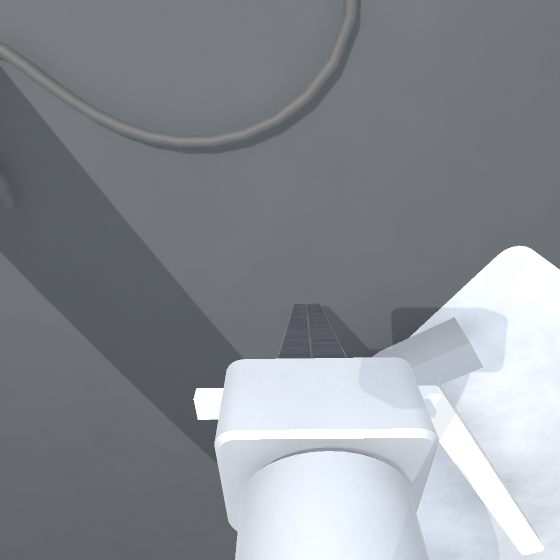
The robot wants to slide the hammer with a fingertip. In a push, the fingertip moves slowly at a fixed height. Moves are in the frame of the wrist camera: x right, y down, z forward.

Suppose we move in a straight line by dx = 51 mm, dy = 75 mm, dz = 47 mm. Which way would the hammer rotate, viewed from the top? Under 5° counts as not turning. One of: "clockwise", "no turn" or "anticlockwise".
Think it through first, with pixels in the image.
The push goes from [306, 307] to [384, 423].
In the image, it goes mostly down.
The center of mass is at [426, 388]. Projected to the push's height, it's at [428, 392].
The push's line passes left of the center of mass.
Pushing down, left of the center of mass, turns it counterclockwise.
Answer: anticlockwise
